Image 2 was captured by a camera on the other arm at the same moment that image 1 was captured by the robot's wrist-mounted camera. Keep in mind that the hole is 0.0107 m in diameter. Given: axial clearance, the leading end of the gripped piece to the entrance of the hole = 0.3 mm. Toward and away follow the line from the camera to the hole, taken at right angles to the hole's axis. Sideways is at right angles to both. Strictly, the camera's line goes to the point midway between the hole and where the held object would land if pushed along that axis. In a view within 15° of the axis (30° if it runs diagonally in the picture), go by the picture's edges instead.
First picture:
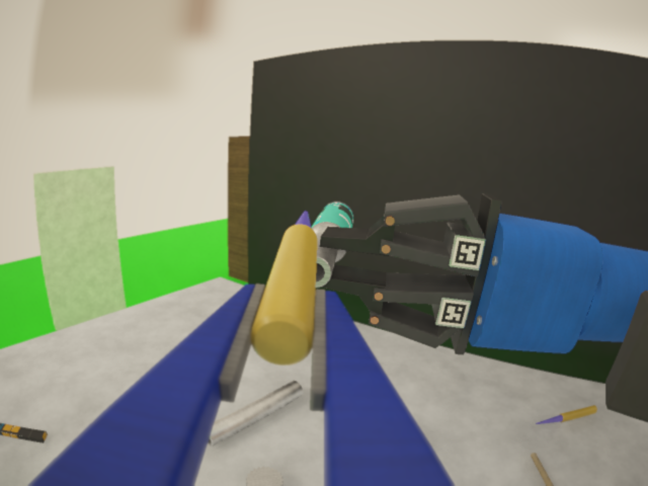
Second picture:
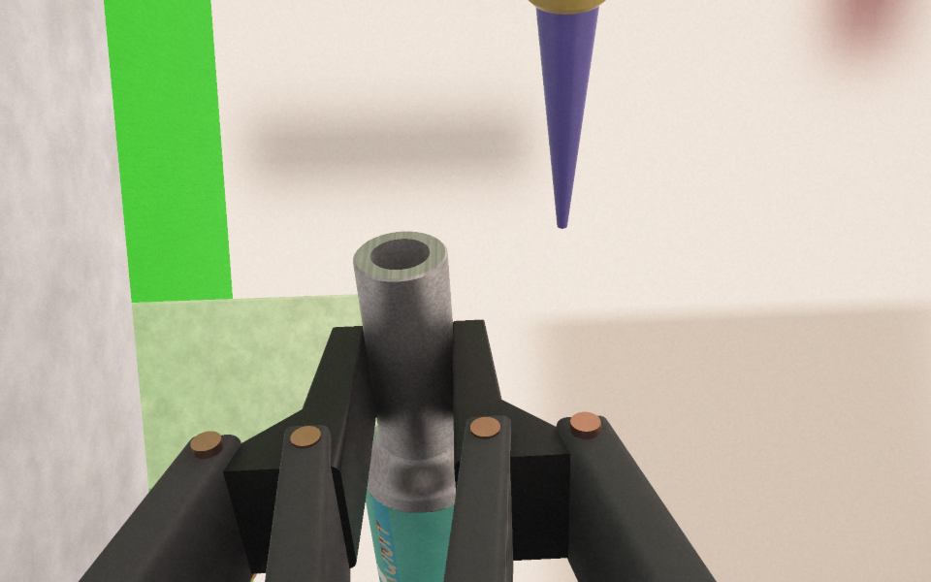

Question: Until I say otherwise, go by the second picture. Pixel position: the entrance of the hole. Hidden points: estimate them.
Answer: (400, 253)

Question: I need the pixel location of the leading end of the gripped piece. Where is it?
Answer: (562, 225)

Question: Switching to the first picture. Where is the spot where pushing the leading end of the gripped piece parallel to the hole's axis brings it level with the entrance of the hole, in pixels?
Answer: (305, 213)

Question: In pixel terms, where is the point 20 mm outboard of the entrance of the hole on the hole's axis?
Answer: (307, 288)

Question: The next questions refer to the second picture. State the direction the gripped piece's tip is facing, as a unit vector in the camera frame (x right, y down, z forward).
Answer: [0.06, 0.75, 0.66]

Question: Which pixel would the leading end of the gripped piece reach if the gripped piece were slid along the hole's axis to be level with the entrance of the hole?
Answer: (562, 226)

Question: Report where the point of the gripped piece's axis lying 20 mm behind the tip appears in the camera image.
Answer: (564, 130)

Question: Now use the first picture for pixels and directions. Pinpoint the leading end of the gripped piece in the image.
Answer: (305, 213)

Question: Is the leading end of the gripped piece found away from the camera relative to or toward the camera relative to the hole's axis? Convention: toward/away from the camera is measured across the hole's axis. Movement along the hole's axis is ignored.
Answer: Toward

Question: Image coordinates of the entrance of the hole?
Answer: (314, 272)

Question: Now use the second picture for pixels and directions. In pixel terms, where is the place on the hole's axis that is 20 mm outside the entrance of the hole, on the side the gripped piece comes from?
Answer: (388, 149)

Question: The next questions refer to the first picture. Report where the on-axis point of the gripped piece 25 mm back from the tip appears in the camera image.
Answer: (302, 227)
